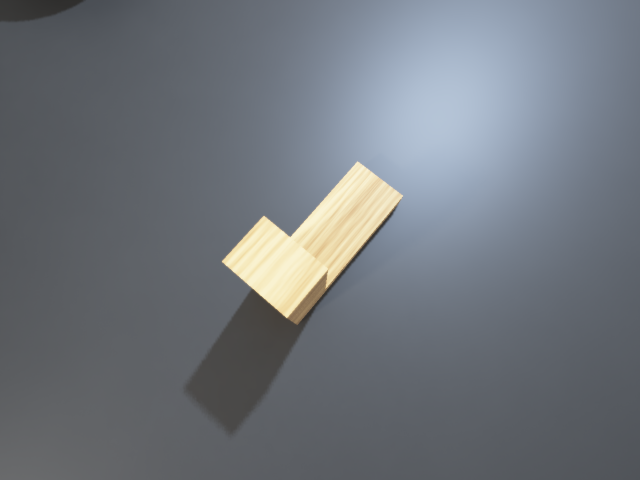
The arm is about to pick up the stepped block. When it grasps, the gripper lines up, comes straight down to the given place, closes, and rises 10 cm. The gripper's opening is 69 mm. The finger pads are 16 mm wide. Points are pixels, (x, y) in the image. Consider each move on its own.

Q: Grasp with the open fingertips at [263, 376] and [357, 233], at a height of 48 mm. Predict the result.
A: It's held firmly, and lifts cleanly.

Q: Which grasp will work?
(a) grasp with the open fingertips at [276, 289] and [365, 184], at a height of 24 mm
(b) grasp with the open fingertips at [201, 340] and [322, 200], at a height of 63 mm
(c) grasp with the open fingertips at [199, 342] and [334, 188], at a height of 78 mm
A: (b)

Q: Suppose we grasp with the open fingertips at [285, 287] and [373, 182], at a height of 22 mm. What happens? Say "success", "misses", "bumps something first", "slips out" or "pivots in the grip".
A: bumps something first

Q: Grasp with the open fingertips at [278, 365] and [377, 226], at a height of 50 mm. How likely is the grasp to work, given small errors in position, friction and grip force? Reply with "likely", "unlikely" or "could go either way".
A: could go either way
